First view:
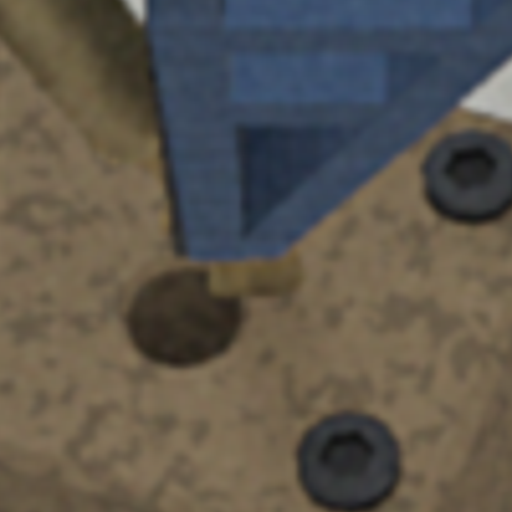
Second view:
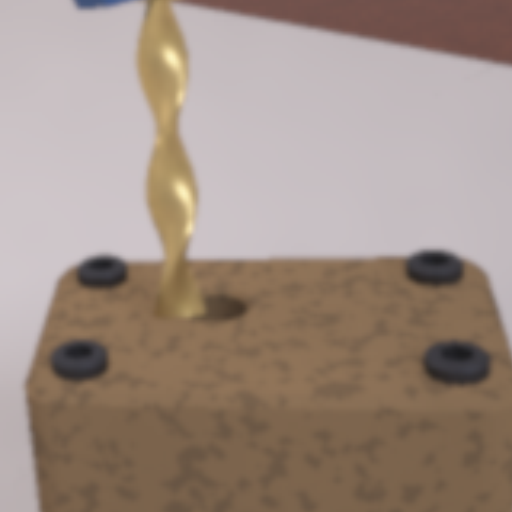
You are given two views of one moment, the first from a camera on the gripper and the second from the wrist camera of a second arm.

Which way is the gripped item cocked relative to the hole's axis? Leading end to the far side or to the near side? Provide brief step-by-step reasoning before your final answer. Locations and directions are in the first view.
If it were straight, the gripped item would be seen about 32° from end-on
It's seen about 17° from end-on
Its upper end leans 32 - 17 = 15° to the near side, so its leading end points to the far side
=> far side
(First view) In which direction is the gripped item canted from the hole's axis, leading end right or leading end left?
right
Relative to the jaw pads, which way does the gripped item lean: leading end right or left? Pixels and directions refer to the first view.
right
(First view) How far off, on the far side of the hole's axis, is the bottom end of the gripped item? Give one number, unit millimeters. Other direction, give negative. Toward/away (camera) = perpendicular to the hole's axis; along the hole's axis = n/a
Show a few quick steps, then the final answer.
The first view: leading end at [259, 276], hole at [182, 312]
The second view: leading end at [179, 315], hole at [215, 304]
Let g be the gap along the axis, d the offset away from the first view's camera, and s the offset to the right in the first view
s ≈ 4.7 mm
In the first view it looks 0.9 mm out along the axis: 0.53 g + 0.85 d - 0.02 s = 0.9
In the second view it looks -1.0 mm out along the axis: 0.88 g - 0.41 d - 0.23 s = -1.0
Solving: g = 0.5 mm, d = 0.9 mm
=> 0.9
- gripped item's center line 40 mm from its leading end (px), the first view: [97, 62]
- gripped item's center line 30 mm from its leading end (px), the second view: [160, 26]
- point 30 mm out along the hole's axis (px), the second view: [201, 31]
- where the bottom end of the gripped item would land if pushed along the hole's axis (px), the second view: [180, 319]
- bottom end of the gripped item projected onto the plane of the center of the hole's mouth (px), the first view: [260, 281]
